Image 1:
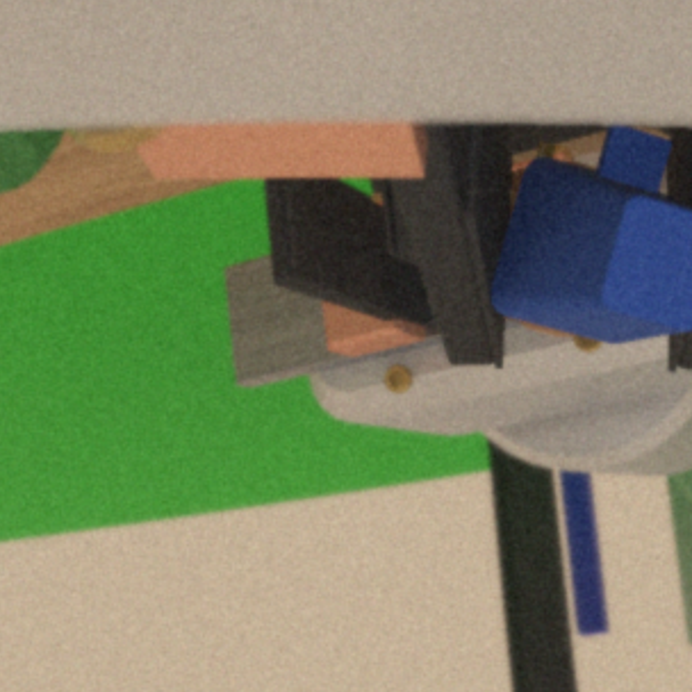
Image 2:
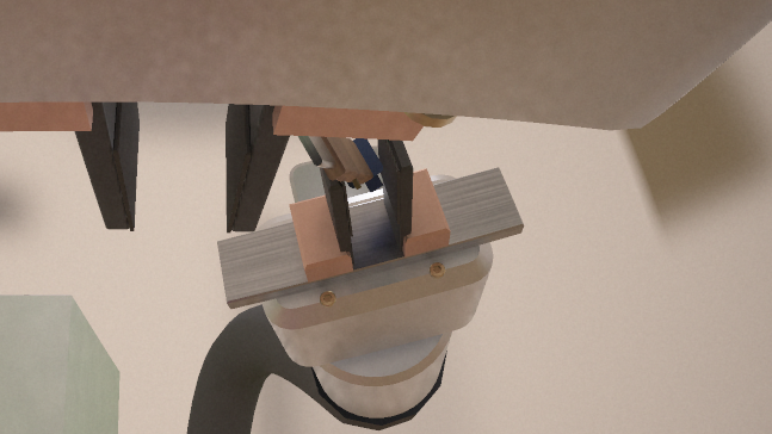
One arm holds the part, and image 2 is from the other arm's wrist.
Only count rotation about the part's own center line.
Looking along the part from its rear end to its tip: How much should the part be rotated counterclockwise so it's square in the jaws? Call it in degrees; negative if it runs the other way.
14.9
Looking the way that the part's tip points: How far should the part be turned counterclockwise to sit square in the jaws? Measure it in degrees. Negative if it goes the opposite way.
14.9
